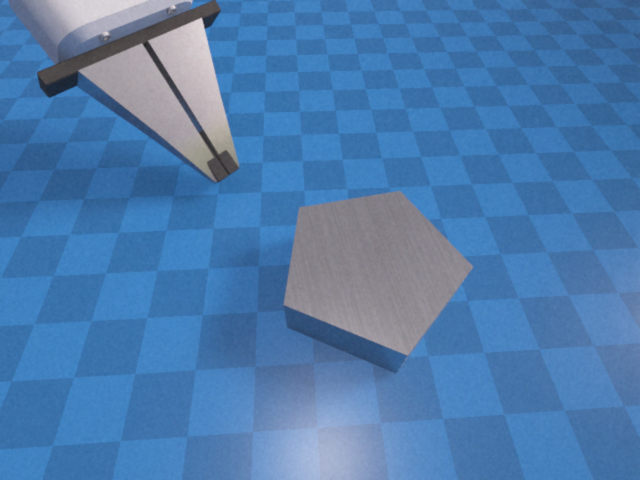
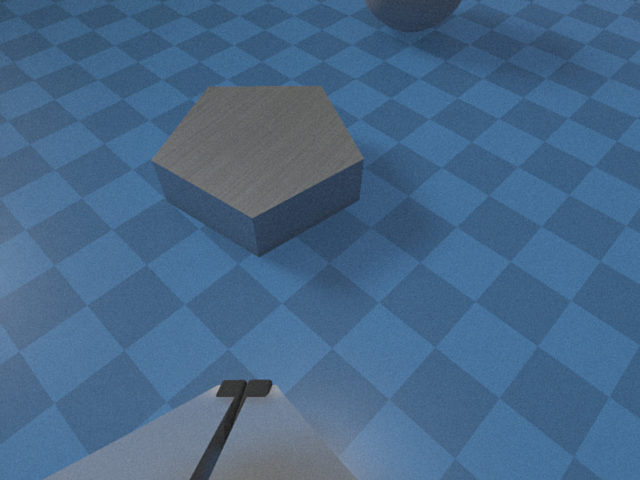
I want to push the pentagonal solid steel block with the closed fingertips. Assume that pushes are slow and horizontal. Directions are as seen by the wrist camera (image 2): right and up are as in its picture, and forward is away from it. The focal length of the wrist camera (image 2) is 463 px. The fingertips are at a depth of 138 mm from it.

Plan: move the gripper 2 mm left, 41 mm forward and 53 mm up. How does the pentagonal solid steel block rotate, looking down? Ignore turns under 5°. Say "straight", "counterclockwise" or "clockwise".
straight

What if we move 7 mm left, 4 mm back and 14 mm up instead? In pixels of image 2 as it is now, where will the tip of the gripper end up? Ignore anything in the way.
(220, 347)

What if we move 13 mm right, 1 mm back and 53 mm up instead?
(291, 212)
